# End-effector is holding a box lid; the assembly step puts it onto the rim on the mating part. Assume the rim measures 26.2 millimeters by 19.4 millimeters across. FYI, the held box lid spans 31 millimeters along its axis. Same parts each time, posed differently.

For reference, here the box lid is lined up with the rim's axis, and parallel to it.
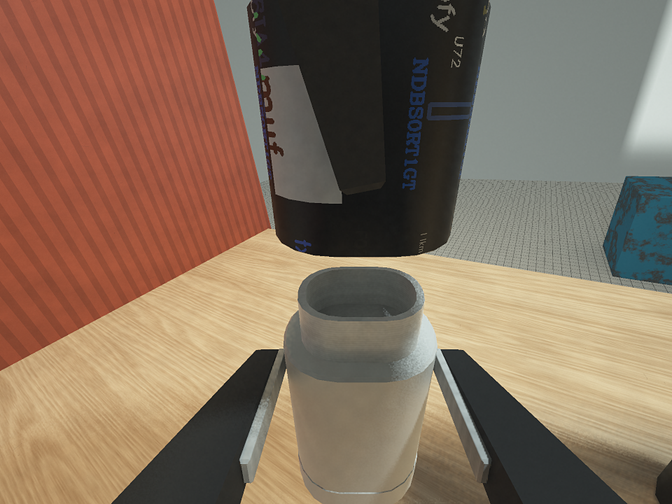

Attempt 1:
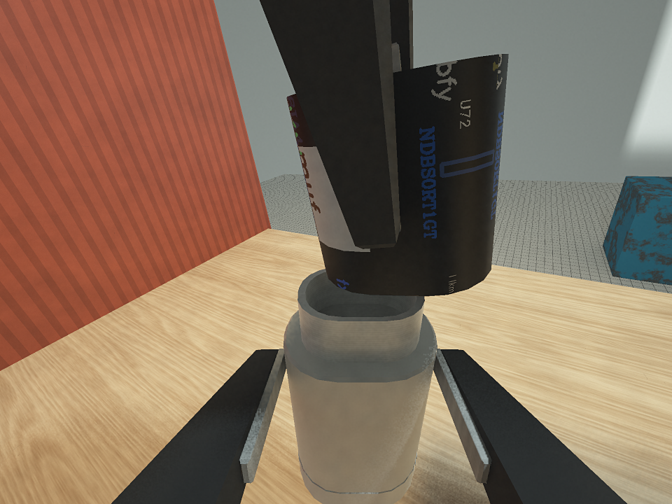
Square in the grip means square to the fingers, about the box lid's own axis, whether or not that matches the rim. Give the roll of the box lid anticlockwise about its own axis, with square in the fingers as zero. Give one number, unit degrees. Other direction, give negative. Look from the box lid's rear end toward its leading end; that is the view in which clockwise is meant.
0

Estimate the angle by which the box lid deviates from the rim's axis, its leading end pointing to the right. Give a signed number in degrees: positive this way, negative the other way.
9
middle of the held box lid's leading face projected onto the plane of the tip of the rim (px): (400, 289)
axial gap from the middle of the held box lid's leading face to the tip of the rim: 7 mm

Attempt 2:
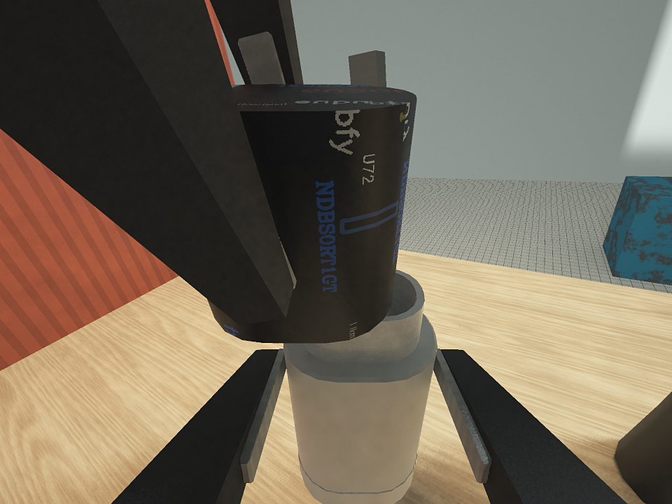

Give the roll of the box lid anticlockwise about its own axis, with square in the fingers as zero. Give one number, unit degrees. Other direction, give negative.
0

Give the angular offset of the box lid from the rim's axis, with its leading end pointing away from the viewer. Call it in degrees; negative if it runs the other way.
8
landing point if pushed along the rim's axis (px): (307, 310)
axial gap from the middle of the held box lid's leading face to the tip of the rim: 5 mm

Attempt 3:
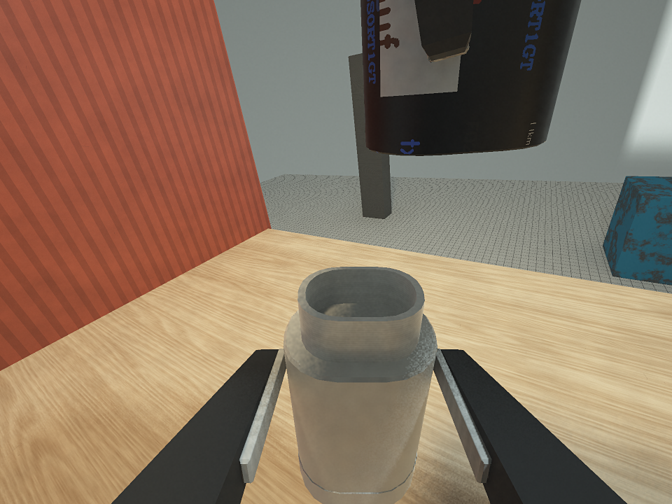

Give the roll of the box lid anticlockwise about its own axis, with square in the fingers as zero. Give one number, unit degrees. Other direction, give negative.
19

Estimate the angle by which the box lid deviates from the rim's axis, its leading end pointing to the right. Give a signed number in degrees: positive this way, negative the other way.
3

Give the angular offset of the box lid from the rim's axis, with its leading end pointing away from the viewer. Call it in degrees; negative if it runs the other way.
2
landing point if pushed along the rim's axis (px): (429, 270)
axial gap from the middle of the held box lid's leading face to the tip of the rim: 28 mm

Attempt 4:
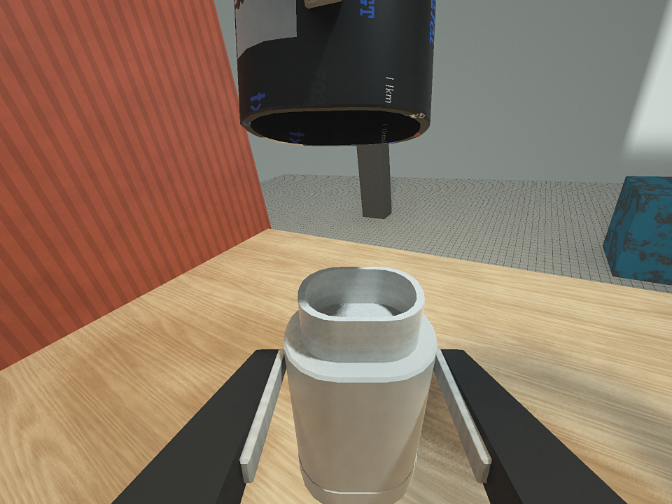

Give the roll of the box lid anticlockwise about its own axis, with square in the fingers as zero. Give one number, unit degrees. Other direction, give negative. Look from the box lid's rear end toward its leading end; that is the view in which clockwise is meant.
-5

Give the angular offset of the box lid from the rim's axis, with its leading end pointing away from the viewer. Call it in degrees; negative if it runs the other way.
-19
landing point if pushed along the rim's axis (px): (339, 280)
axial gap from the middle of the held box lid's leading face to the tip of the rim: 31 mm

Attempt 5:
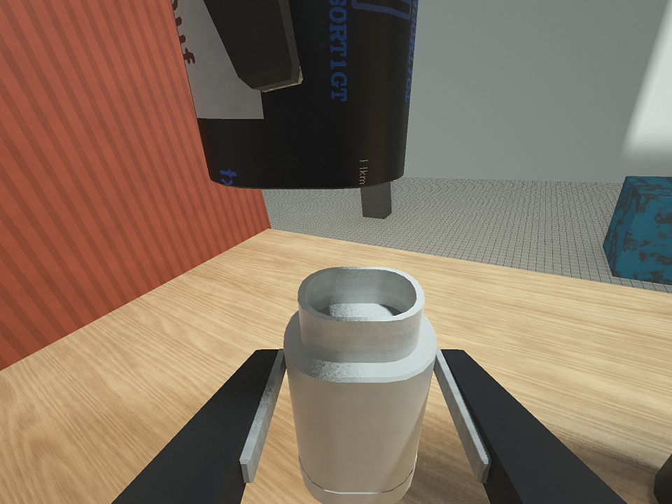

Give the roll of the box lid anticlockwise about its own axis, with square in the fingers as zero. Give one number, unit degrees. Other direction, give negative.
0

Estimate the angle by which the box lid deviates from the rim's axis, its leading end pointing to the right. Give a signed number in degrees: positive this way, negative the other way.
0

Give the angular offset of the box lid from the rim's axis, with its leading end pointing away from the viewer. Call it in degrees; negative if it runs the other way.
-1
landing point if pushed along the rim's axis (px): (317, 291)
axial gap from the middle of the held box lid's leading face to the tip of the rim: 25 mm

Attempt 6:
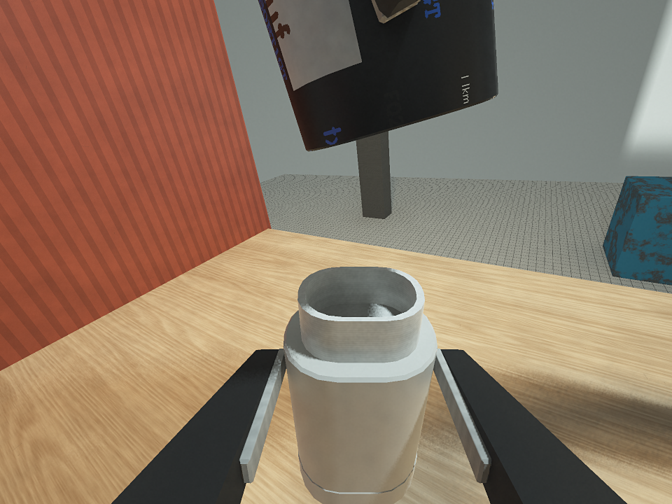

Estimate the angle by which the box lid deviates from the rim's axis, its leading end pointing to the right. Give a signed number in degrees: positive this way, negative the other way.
16

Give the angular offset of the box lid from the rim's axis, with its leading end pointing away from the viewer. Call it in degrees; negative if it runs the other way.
-1
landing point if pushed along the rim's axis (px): (384, 281)
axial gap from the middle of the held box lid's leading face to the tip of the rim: 32 mm

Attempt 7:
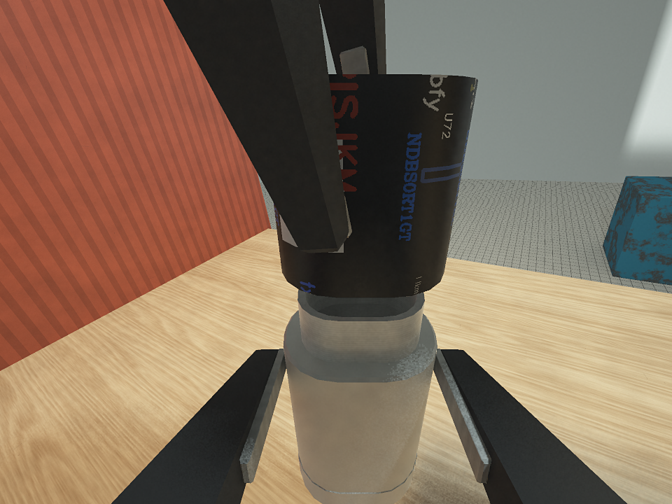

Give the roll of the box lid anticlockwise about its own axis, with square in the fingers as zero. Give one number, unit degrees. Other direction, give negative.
16

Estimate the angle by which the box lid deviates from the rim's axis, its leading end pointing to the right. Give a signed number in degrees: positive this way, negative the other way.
0

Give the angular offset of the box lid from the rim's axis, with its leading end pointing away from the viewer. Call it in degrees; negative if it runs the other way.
0
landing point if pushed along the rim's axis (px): (361, 289)
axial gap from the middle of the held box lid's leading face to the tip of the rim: 7 mm
